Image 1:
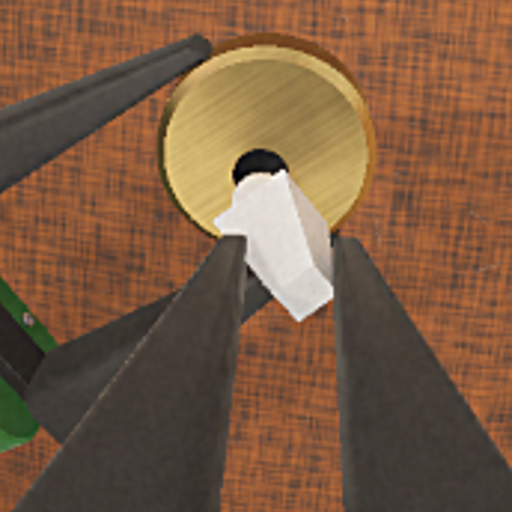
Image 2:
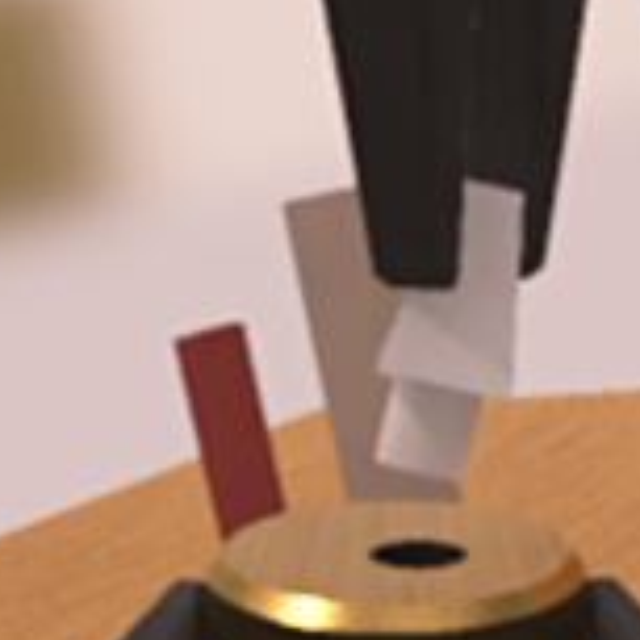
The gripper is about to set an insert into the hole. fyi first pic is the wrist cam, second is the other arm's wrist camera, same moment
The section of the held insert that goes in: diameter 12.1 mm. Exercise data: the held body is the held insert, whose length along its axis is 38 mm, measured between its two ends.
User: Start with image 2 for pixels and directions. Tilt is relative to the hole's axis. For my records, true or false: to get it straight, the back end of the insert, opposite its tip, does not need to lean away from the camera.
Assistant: True

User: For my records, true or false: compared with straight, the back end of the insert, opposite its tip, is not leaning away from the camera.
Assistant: False

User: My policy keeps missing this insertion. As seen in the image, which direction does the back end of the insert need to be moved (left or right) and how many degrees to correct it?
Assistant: Left, 14 degrees

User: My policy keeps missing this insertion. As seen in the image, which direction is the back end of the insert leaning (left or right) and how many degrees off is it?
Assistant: Right, 14 degrees

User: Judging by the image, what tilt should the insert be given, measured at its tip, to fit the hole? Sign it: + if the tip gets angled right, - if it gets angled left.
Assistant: 14°
